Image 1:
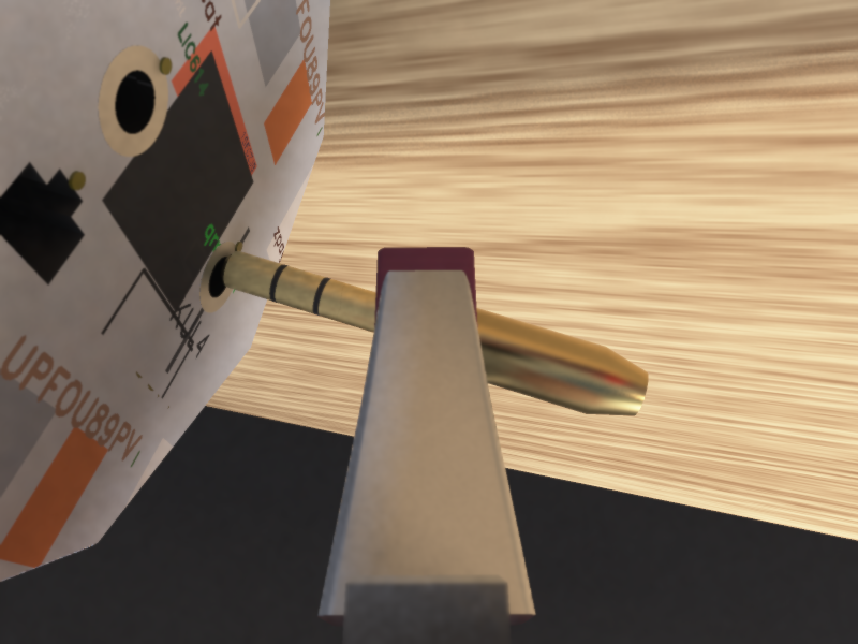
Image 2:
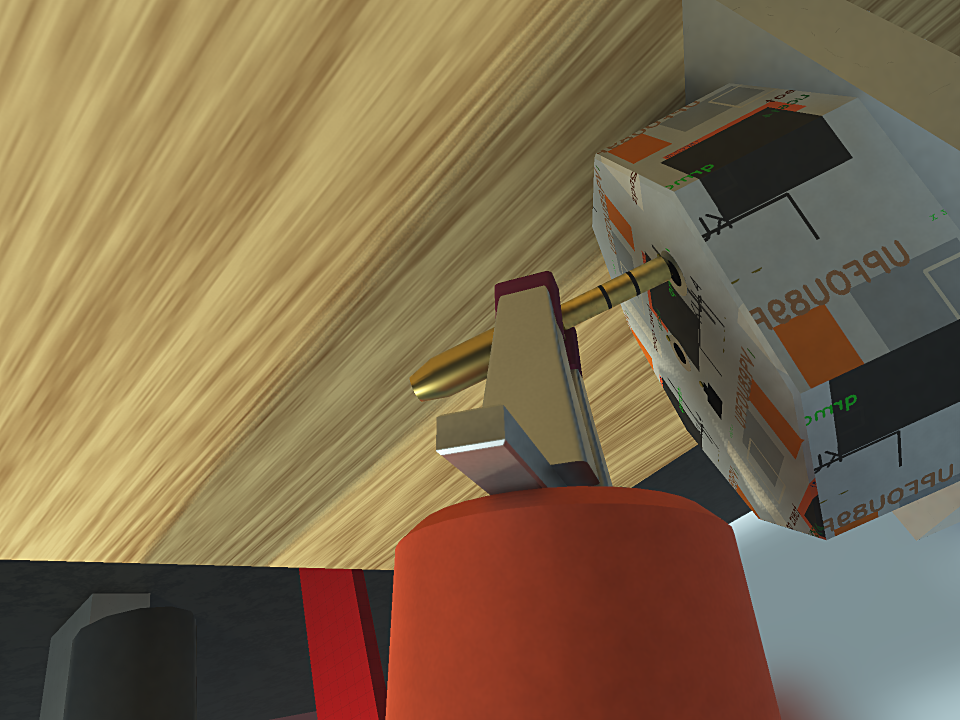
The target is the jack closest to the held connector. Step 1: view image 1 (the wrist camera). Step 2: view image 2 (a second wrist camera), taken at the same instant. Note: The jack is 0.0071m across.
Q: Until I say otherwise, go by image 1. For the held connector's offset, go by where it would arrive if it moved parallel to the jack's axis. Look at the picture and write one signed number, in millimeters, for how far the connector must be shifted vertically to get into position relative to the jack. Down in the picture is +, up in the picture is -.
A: +1.9 mm
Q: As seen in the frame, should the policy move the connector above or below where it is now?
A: Below
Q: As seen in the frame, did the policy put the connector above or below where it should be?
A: Above
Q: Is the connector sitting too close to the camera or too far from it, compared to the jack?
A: Too far
